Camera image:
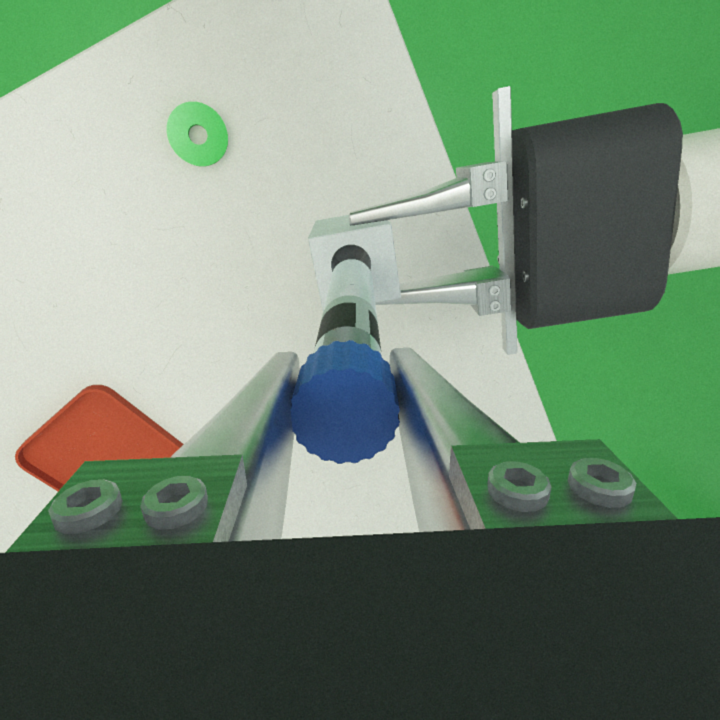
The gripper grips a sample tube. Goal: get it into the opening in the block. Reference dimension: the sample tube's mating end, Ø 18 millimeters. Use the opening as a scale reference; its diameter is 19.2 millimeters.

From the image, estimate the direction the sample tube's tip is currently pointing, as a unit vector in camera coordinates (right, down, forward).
[0.00, -0.41, 0.91]

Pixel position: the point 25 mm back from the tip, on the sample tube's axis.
[350, 295]

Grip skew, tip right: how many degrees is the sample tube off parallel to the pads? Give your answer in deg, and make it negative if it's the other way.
2

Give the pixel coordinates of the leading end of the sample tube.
[351, 279]

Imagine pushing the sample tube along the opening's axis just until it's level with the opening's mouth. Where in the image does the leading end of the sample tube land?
[350, 270]

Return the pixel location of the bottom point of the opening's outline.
[351, 284]

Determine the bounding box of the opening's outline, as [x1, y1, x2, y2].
[331, 244, 371, 284]

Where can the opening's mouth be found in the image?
[351, 265]

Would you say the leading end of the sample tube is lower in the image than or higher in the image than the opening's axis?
lower

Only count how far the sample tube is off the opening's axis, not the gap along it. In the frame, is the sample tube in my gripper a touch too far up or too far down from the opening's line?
down

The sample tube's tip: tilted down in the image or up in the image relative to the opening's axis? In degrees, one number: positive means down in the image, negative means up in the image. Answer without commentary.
-1
